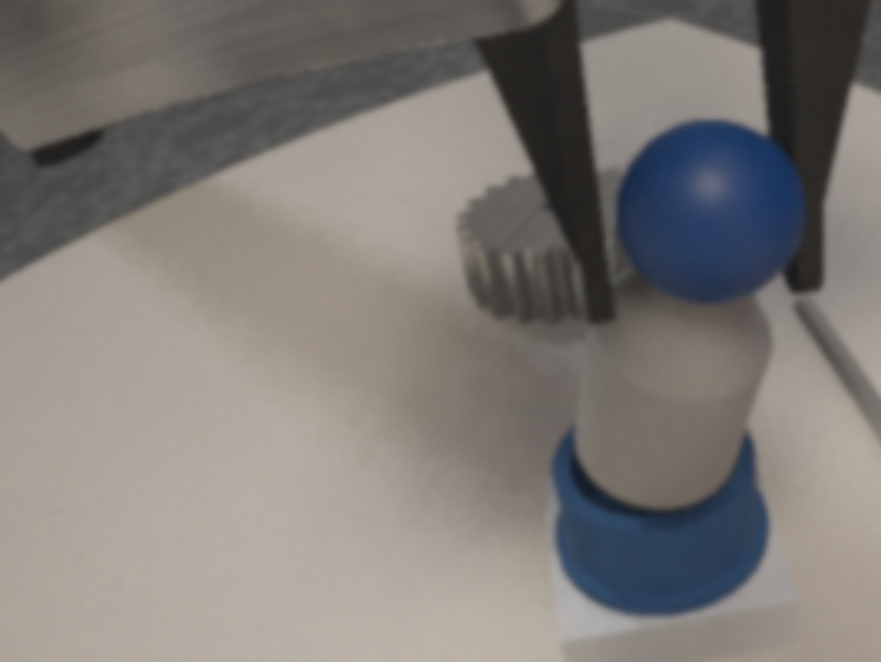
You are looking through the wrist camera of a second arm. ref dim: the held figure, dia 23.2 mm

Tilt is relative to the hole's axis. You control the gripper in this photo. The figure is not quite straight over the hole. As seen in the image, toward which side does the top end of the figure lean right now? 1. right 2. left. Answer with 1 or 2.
1
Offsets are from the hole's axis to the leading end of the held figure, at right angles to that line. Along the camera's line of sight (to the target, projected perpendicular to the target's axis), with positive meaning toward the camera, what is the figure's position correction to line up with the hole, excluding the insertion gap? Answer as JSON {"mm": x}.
{"mm": -8.8}
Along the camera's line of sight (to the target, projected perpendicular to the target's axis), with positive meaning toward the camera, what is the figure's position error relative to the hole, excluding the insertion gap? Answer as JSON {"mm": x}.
{"mm": 8.8}
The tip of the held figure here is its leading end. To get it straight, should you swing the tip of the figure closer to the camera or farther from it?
closer
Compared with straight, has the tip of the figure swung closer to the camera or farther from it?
farther
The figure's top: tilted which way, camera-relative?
Toward the camera.
